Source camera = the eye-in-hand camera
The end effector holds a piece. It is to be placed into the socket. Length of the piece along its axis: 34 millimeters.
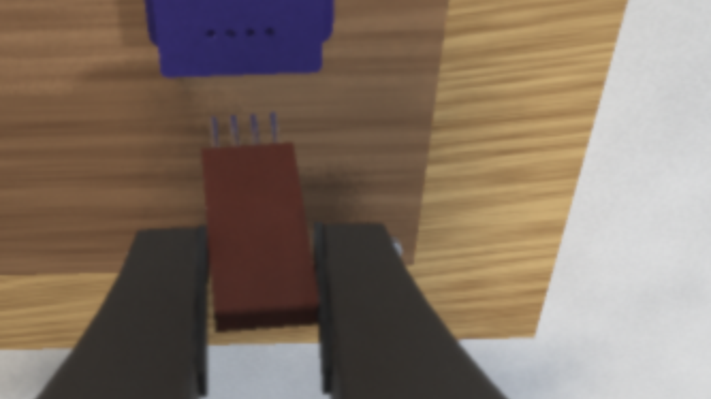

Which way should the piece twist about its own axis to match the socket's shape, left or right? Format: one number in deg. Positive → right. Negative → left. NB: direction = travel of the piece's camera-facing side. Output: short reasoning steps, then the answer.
Across its leading end, its midline runs from [209, 119] to [276, 114]
Matched to the socket, that would run from [209, 119] to [276, 114]
So it's rolled about 0°
Answer: 0
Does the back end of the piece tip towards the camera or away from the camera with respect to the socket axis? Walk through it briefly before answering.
If it were straight, the piece would be seen about 42° from end-on
It's seen about 40° from end-on
Its back end leans 42 - 40 = 2° towards the camera, so its leading end points away from the camera
Answer: Towards
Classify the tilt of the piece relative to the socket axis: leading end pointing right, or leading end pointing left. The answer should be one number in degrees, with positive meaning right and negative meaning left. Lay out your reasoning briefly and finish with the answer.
Leading end at [243, 117]
30 mm back along its center line: [263, 294]
If it were straight, that would be at [246, 303]
The difference has a component of 17.9 px right
At about 9.23 px/mm, that's 17.9 / 9.23 = 1.9 mm
Its back end leans asin(1.9 / 30) = 4° that way, so its leading end points left
Answer: -4
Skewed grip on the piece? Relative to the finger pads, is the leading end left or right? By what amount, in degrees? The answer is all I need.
4° left
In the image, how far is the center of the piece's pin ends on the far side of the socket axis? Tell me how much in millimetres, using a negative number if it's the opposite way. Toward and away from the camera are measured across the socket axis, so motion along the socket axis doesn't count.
4.6
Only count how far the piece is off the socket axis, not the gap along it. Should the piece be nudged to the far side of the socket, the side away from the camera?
No
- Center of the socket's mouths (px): [239, 33]
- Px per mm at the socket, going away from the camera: 6.2
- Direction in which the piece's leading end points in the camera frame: [-0.06, -0.72, 0.69]
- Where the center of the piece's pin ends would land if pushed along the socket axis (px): [242, 61]
